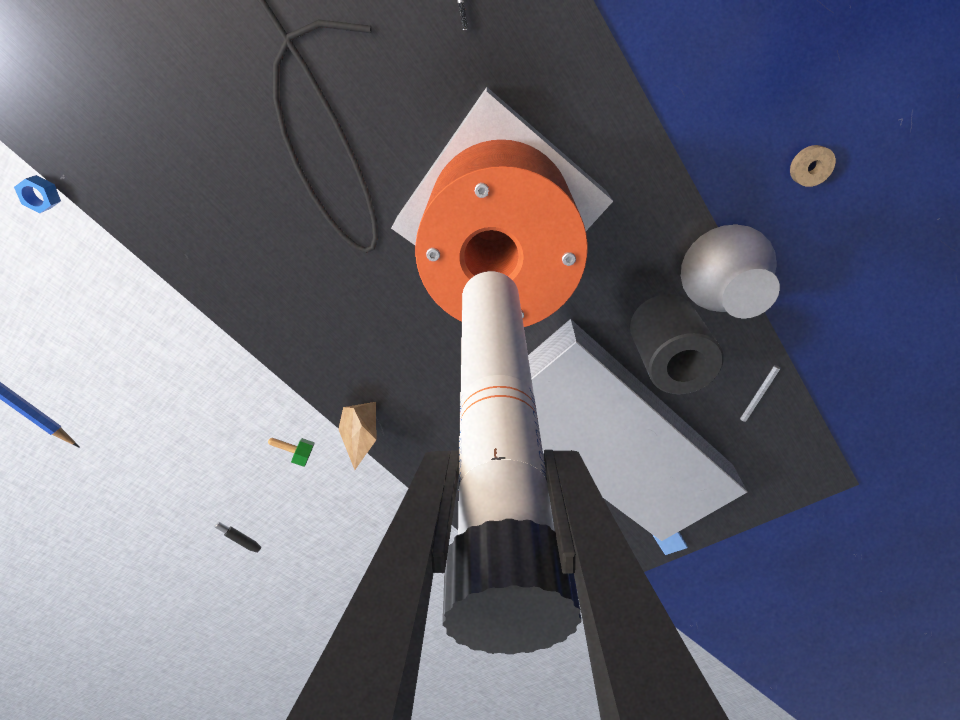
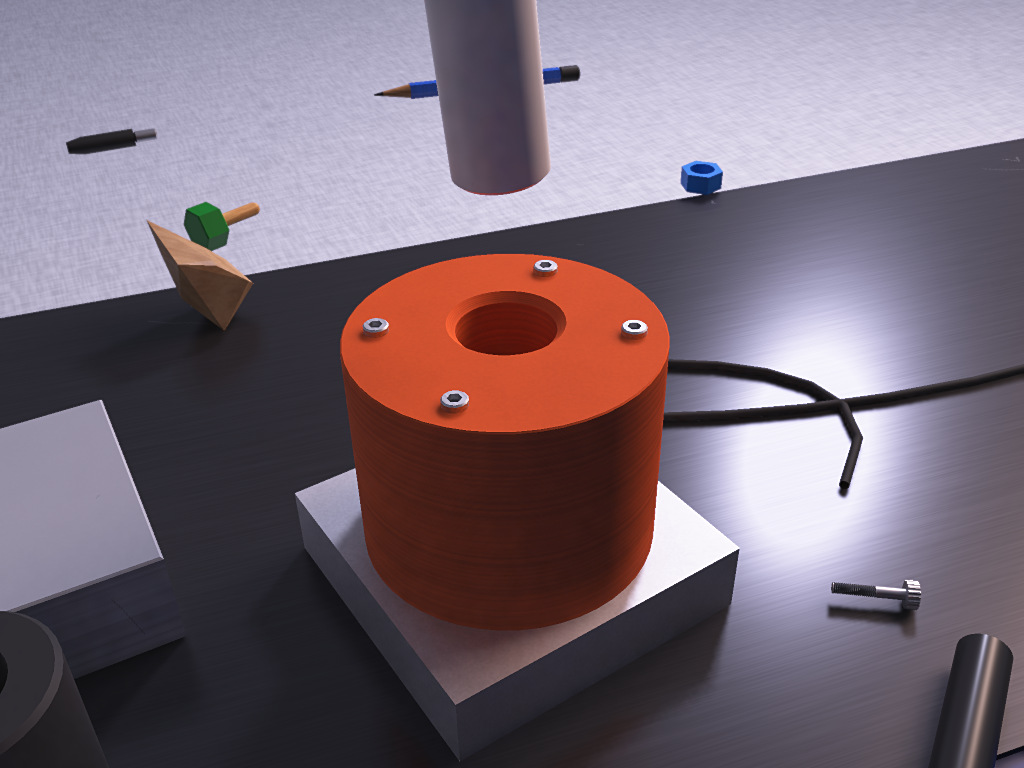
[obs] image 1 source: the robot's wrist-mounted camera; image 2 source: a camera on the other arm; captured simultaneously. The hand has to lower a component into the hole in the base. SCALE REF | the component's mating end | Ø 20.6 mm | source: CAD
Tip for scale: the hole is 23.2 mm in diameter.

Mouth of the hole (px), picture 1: [491, 258]
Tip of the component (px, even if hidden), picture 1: [490, 295]
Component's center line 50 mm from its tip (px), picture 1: [496, 382]
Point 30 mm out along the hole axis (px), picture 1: [490, 288]
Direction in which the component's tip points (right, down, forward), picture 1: [-0.02, -0.60, 0.80]
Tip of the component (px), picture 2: [501, 174]
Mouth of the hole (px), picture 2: [505, 321]
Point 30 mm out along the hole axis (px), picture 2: [503, 199]
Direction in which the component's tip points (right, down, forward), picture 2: [0.11, 0.80, 0.59]
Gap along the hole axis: 35.4 mm
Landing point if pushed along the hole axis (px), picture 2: [504, 321]
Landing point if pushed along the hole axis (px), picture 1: [491, 258]
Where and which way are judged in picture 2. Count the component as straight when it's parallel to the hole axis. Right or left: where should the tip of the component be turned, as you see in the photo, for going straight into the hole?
left
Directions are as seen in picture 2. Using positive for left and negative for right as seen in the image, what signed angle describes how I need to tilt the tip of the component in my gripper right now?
5°
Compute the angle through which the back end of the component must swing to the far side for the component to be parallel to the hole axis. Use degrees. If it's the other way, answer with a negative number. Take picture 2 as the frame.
1
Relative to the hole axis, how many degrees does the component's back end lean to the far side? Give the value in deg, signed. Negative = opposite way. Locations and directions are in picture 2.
-1
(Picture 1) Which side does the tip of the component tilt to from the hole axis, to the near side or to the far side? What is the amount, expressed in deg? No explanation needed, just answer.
Near side, 4°
